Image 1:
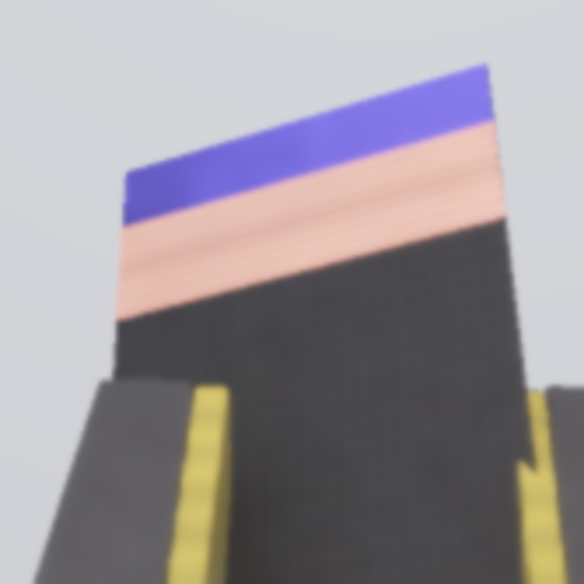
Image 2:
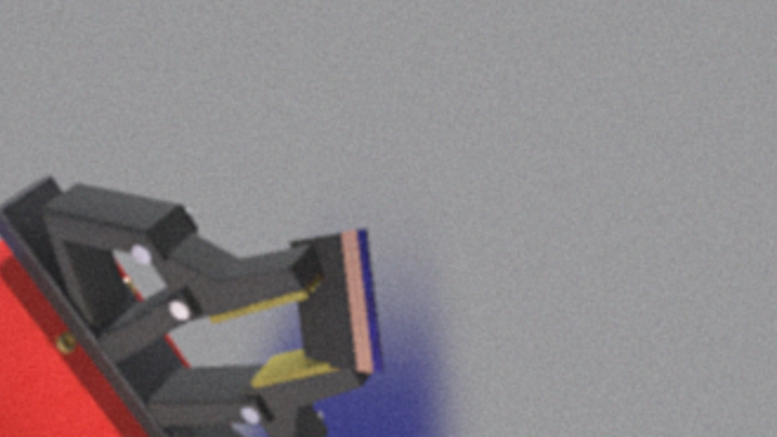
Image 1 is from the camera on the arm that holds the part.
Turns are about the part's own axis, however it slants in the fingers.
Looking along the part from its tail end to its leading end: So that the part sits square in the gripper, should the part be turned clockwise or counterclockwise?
Clockwise
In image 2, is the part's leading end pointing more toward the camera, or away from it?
Toward
